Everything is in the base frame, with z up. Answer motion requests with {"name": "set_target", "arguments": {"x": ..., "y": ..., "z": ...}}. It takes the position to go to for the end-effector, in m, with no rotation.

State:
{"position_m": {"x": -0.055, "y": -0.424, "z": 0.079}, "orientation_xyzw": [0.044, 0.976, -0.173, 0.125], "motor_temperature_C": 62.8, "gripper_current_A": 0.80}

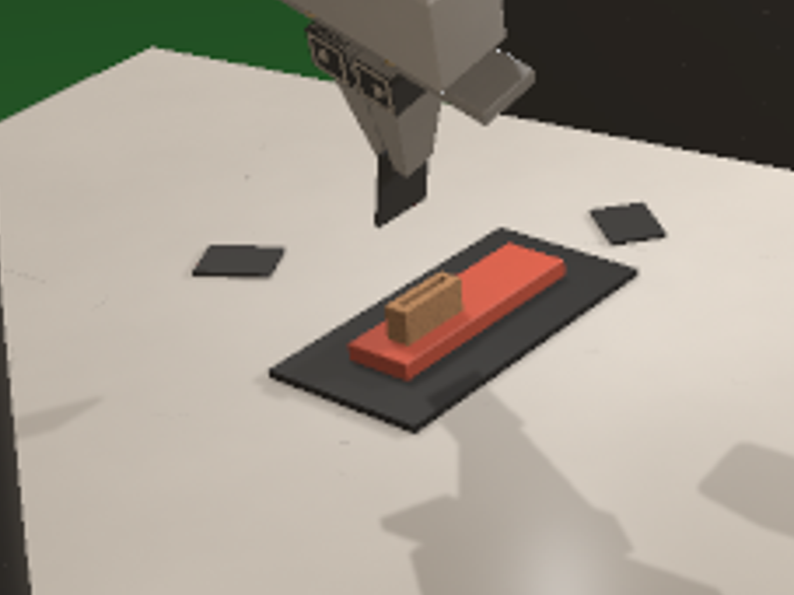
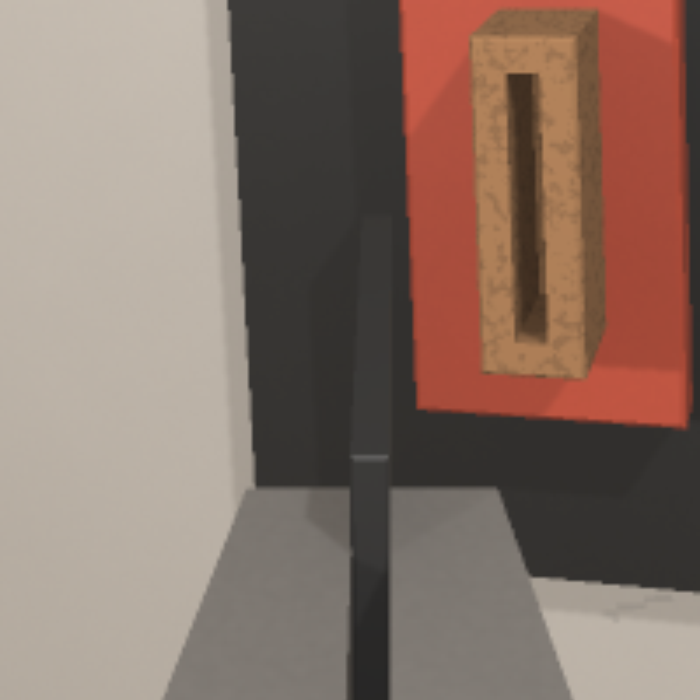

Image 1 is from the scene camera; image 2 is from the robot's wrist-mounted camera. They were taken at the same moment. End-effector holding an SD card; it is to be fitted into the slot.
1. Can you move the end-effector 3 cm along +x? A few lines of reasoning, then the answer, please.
Now at {"x": -0.055, "y": -0.424, "z": 0.079}
Move by {"x": 0.030, "y": 0.000, "z": 0.000}
x: -0.055 + 0.030 = -0.025
y: -0.424 + 0.000 = -0.424
z: 0.079 + 0.000 = 0.079
Answer: {"name": "set_target", "arguments": {"x": -0.025, "y": -0.424, "z": 0.079}}
